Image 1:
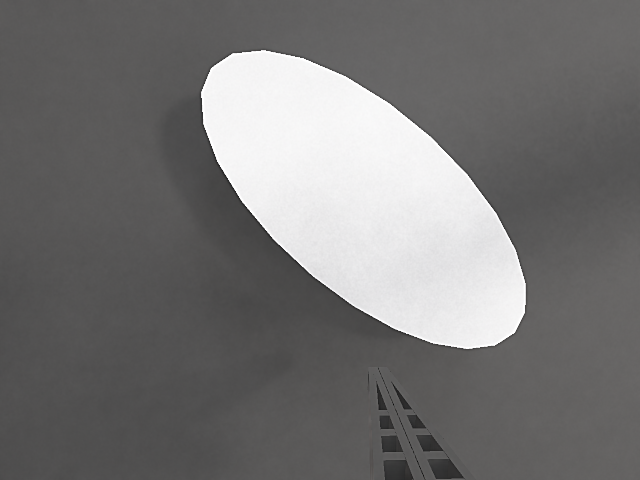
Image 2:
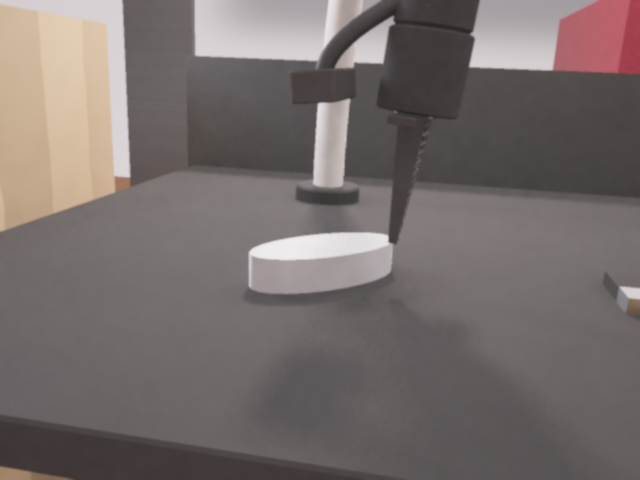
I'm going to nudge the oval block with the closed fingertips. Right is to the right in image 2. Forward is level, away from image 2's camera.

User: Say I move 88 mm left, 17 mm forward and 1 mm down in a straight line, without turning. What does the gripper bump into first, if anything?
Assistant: Nothing
